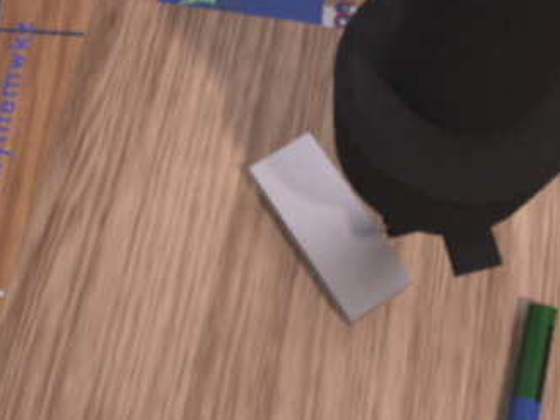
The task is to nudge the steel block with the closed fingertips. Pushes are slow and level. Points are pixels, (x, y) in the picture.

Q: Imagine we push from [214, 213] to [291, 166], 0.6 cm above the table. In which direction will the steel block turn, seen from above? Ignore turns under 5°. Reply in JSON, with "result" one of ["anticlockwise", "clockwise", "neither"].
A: {"result": "clockwise"}
